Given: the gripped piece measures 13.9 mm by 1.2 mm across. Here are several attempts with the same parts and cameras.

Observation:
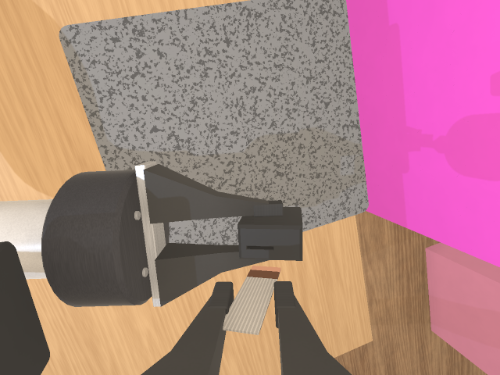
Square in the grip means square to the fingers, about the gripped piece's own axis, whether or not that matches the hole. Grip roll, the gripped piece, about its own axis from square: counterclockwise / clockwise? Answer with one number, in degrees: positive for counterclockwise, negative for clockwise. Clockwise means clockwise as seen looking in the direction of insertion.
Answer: +2
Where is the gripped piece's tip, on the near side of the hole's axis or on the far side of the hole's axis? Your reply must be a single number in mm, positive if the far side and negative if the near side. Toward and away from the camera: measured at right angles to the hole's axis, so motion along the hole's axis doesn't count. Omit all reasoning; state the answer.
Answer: +1.3
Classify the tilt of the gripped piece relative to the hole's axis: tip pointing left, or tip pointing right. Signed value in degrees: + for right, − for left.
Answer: +7
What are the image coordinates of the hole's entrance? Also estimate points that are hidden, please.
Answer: (259, 248)

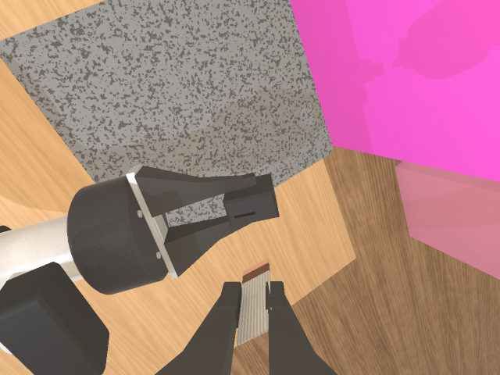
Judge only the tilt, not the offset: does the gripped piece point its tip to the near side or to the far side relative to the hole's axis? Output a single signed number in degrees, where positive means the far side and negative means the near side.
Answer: +8
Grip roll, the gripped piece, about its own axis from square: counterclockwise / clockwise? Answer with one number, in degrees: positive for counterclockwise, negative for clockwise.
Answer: +29
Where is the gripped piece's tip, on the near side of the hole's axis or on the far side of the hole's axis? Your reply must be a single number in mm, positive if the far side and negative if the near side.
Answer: -3.6
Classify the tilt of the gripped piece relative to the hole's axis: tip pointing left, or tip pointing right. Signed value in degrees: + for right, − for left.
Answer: +1
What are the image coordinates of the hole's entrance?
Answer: (244, 215)

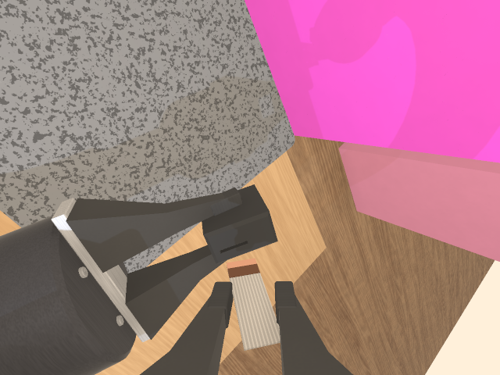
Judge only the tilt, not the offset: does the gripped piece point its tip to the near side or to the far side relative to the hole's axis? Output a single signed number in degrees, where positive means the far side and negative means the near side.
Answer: 0
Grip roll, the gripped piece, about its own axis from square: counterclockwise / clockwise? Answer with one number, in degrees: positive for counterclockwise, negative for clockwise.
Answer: -2
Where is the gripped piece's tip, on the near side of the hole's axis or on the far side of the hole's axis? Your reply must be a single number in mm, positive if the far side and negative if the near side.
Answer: +0.9
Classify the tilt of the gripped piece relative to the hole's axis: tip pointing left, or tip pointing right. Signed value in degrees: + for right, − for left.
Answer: 0
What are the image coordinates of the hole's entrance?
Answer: (234, 247)

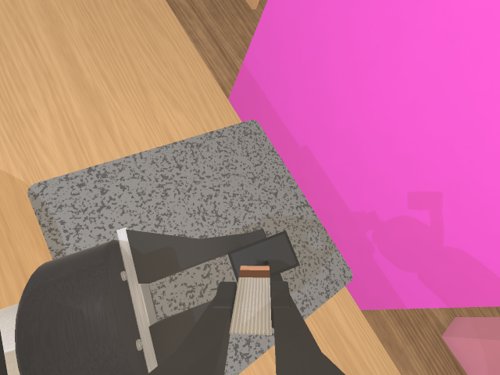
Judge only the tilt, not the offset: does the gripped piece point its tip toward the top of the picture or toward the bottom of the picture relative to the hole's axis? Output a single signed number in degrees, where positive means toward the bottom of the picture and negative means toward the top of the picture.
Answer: -29
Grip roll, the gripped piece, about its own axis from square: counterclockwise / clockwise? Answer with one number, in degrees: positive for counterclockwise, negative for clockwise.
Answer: -2
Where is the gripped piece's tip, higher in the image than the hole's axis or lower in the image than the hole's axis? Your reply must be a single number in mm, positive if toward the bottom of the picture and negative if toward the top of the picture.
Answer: +0.2
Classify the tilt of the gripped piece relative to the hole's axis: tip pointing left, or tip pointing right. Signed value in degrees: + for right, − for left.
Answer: +1
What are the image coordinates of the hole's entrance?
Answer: (255, 266)

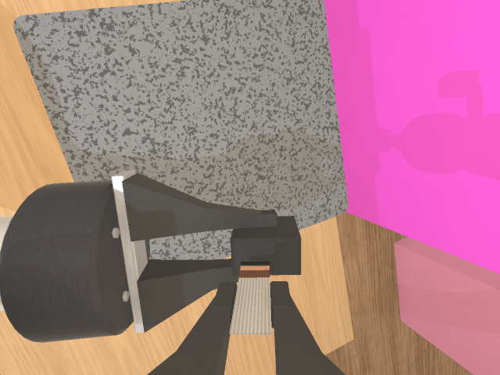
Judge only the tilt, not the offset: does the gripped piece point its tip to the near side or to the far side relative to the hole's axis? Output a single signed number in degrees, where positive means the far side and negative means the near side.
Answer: 0
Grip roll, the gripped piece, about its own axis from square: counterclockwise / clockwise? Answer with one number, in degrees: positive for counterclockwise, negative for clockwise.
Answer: 0
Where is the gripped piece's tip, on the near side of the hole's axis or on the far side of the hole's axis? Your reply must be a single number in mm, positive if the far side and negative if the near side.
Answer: 0.0
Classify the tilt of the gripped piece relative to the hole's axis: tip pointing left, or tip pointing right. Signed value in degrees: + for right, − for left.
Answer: 0
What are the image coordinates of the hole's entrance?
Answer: (255, 263)

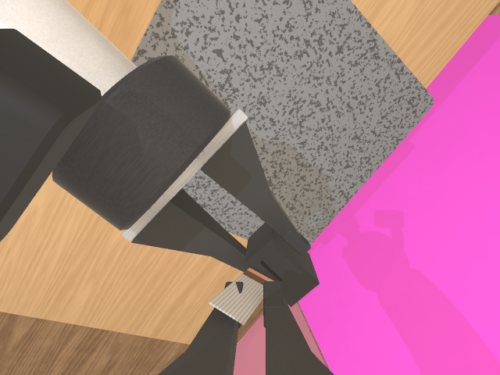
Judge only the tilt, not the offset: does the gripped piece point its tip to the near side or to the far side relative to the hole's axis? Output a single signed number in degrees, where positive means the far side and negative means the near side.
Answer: +14
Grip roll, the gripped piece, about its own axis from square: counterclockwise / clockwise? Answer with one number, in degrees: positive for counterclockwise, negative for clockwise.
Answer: -25
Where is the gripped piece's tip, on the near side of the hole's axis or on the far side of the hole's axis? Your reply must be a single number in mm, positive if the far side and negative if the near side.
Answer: -1.8
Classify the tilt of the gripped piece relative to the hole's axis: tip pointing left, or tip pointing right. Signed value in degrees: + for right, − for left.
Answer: +15
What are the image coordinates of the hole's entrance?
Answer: (271, 271)

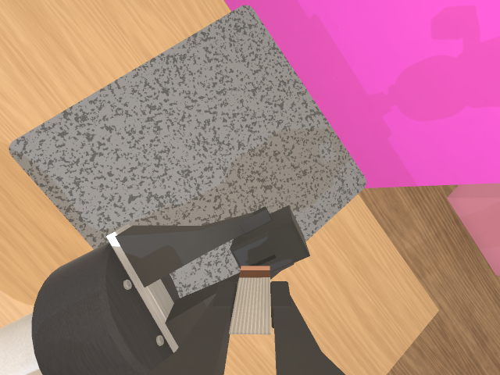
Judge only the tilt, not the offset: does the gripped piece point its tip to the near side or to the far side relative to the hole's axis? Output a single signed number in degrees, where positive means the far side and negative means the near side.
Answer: -3
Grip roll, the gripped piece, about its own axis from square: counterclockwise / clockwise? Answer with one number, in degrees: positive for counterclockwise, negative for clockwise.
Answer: 0
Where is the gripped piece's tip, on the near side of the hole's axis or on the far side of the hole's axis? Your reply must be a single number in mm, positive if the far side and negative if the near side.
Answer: +1.3
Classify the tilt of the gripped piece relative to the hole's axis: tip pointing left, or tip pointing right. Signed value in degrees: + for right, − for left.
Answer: -2
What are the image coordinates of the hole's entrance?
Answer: (261, 262)

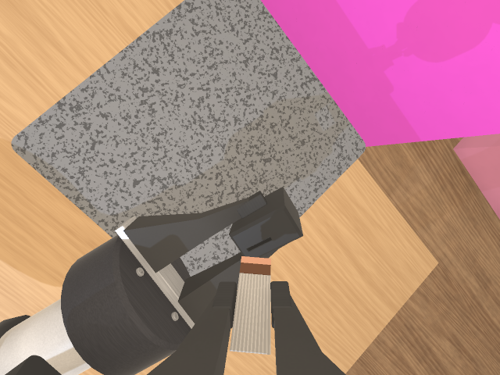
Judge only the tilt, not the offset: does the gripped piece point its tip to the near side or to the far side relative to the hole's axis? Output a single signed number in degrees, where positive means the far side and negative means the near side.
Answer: -14
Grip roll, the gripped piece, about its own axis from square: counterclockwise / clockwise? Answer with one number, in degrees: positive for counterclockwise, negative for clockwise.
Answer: -6
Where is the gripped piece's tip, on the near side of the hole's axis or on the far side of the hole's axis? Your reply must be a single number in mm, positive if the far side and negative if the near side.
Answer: -2.4
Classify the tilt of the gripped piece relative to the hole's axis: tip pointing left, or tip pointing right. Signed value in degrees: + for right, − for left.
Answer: -2
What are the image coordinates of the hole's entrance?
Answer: (259, 244)
